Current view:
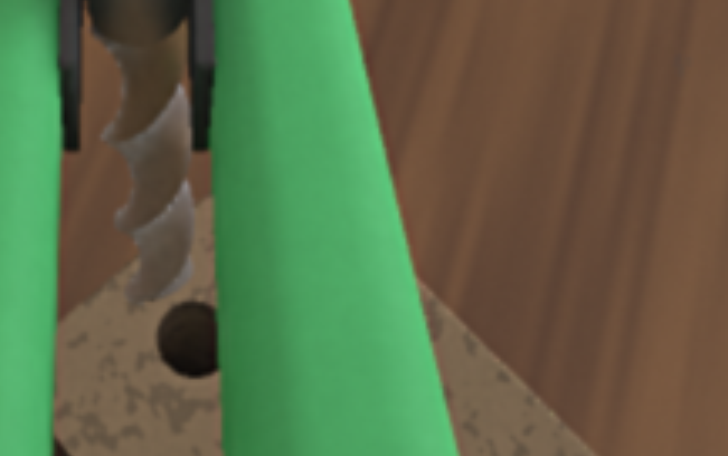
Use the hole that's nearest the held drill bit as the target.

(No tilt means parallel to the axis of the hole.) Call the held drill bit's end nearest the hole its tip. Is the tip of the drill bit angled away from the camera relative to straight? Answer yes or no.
yes
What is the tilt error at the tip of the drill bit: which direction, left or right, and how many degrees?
Right, 2°
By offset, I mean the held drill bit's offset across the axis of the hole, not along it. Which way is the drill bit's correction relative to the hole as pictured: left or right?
Right
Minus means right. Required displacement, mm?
-3.1 mm
